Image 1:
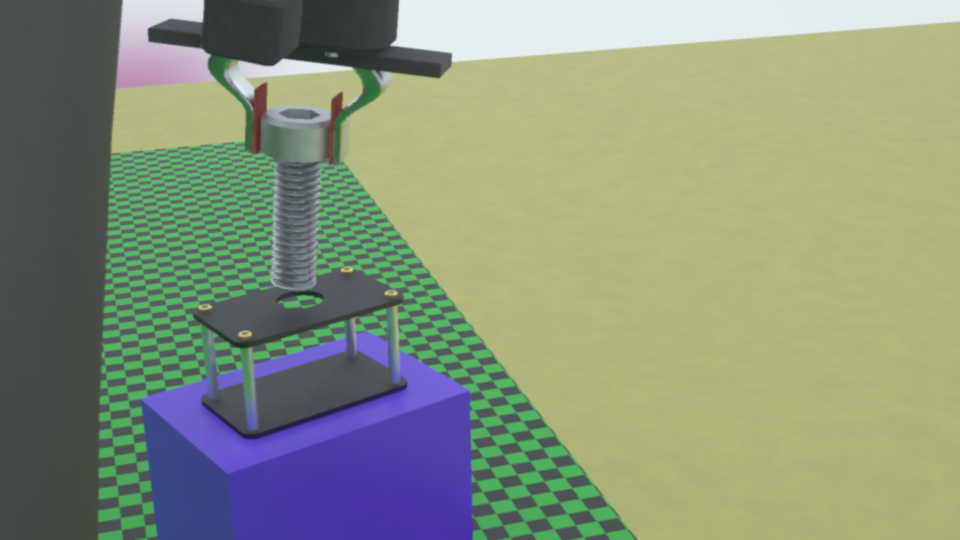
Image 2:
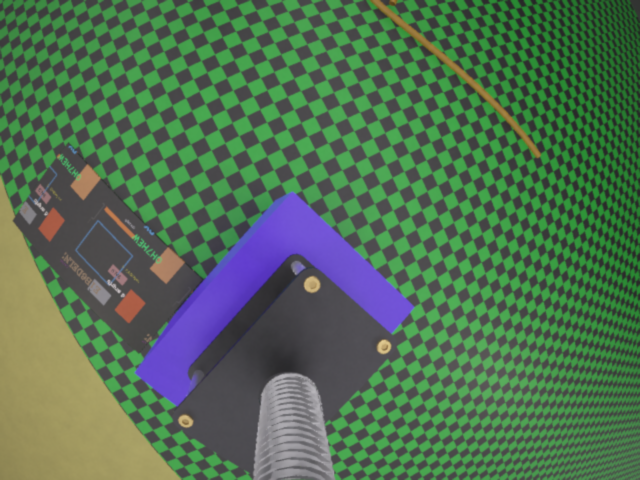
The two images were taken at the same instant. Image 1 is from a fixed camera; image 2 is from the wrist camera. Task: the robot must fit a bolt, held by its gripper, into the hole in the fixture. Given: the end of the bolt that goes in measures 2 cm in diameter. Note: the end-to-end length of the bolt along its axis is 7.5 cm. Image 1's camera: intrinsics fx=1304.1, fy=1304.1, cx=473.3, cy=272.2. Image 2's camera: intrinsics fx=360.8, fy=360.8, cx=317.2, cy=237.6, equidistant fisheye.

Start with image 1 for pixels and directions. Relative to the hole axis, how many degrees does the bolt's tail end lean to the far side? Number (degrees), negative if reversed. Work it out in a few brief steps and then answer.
Leading end at [293, 283]
50 mm back along its center line: [297, 172]
If it were straight, that would be at [285, 171]
The difference has a component of 0.9 px to the near side
At about 0.67 px/mm, that's 0.9 / 0.67 = 1.3 mm
Its tail end leans asin(1.3 / 50) = 1° that way, so its leading end points to the far side
Answer: -1
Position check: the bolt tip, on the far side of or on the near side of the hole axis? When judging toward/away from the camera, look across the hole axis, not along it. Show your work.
Image 1: leading end at [293, 283], hole at [299, 299]
Image 2: leading end at [290, 396], hole at [286, 396]
Let g be the gap along the axis, d the offset away from image 1's camera, and s the offset to the right in image 1
s ≈ -2.2 mm
In image 1 it looks 7.0 mm out along the axis: 0.93 g + 0.37 d = 7.0
In image 2 it looks 0.3 mm out along the axis: 0.49 g + 0.86 d + 0.15 s = 0.3
Solving: g = 9.4 mm, d = -4.6 mm
Answer: Near side
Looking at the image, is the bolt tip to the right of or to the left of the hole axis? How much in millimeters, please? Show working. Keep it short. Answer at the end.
Leading end at [293, 283], hole at [299, 299]
Gap along the axis ≈ 9.5 mm
Pushed straight in, it lands at [295, 303]
Its miss has a component of 5.1 px left
Scale that way ≈ 2.32 px/mm
Offset = 5.1 / 2.32 = 2.2 mm
Answer: 2.2 mm left
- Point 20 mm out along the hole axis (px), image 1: [296, 256]
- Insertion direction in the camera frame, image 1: [0.02, 0.93, 0.36]
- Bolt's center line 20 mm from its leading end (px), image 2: [291, 428]
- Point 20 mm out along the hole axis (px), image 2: [293, 425]
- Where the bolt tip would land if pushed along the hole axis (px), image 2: [287, 384]
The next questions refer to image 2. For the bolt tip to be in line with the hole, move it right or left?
Left
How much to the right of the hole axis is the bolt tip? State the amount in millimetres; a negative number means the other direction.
1.4
